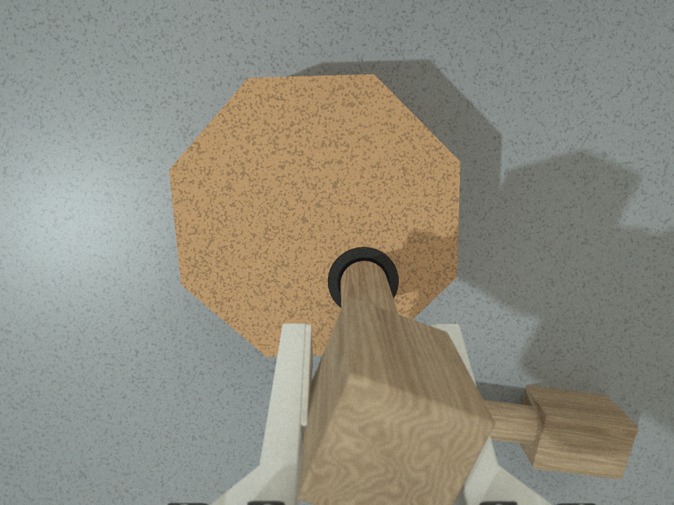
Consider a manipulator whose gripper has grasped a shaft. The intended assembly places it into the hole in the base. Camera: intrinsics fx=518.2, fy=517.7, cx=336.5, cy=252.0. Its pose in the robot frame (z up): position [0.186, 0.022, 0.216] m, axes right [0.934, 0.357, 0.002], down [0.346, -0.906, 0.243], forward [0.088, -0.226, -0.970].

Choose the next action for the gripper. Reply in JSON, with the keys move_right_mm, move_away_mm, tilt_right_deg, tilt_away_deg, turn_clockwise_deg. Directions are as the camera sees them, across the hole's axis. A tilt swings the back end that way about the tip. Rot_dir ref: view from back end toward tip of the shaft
{"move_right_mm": -0.1, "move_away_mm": 0.0, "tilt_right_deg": 0, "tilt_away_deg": 0, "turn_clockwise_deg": 0}
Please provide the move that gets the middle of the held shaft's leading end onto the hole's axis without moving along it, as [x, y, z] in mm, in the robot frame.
[-0.1, -0.1, 0.0]
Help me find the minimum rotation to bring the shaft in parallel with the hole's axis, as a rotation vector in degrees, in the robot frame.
[0, 0, 0]
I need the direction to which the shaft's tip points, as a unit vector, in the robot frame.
[0.00, 0.00, -1.00]
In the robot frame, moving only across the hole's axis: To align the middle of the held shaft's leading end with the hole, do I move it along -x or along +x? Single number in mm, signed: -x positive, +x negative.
0.1
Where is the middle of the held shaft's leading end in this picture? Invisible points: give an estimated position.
[363, 283]
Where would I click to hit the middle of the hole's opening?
[363, 282]
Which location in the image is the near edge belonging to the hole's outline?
[359, 260]
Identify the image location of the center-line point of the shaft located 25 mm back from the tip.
[368, 307]
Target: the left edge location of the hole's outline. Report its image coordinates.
[340, 286]
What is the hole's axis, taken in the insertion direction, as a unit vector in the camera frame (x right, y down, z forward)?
[0.00, -0.24, 0.97]
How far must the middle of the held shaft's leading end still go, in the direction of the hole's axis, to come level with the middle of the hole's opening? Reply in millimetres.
1.3 mm
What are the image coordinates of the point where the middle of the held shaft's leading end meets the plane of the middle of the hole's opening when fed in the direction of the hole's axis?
[363, 282]
